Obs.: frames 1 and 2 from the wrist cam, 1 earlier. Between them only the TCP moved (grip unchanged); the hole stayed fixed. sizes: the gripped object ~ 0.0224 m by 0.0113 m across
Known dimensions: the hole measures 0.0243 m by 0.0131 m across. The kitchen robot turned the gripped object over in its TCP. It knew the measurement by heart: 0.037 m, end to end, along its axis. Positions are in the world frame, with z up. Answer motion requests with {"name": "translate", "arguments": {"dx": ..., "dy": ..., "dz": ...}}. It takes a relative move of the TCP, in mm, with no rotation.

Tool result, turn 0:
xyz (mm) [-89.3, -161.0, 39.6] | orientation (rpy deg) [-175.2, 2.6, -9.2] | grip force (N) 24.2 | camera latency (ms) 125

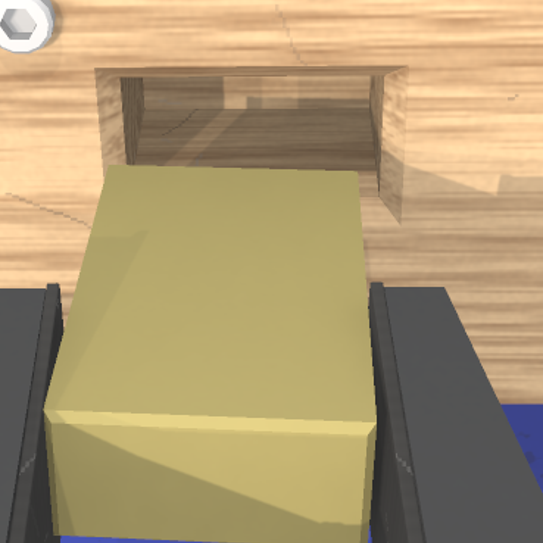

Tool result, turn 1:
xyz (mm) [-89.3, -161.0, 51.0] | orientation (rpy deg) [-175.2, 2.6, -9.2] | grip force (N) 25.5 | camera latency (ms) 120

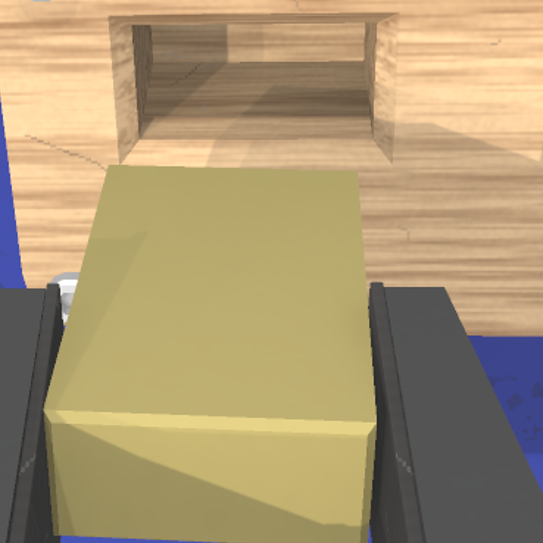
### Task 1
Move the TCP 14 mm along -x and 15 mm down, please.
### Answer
{"name": "translate", "arguments": {"dx": -14.0, "dy": 0.0, "dz": -15.0}}
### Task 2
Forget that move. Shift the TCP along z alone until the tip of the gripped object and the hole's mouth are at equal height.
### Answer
{"name": "translate", "arguments": {"dx": 0.0, "dy": 0.0, "dz": -15.8}}
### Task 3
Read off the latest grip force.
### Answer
25.5 N
